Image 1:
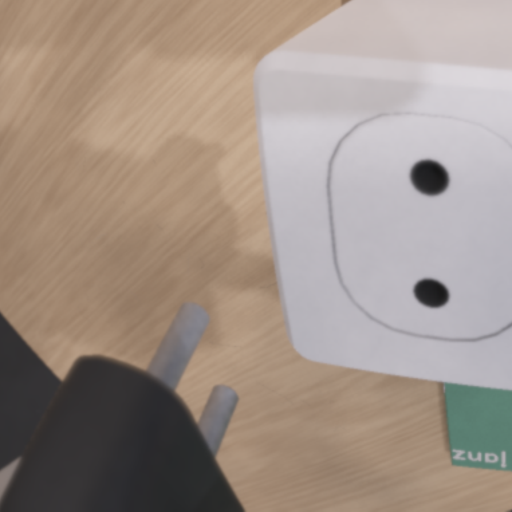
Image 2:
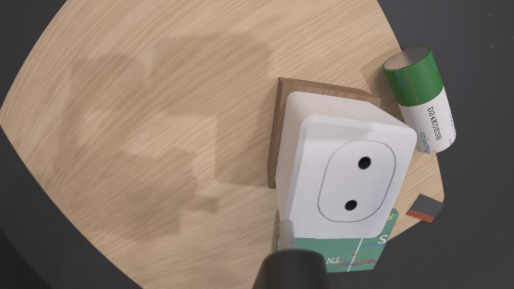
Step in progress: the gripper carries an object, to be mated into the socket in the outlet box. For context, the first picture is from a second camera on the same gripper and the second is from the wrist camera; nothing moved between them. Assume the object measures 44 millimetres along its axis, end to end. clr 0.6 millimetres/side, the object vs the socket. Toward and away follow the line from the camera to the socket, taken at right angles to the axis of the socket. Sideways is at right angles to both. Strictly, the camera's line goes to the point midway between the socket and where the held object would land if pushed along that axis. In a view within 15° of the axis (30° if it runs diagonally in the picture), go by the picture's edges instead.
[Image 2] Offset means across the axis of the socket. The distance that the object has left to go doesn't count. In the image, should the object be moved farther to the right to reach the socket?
Yes

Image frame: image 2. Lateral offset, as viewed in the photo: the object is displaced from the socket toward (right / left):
Left

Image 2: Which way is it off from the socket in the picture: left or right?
Left

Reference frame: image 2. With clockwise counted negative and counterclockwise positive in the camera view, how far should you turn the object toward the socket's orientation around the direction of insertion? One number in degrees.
+4°

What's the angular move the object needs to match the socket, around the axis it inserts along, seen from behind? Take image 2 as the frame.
4 degrees counterclockwise

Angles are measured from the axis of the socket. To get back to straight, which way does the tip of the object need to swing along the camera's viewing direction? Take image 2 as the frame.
Away from the camera

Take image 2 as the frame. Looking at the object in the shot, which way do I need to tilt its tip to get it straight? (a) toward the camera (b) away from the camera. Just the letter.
b

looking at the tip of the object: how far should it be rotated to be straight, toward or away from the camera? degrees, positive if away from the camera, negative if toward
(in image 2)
+10°

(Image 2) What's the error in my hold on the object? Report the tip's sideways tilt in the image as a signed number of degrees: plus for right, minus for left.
5°

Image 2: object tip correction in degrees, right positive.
-5
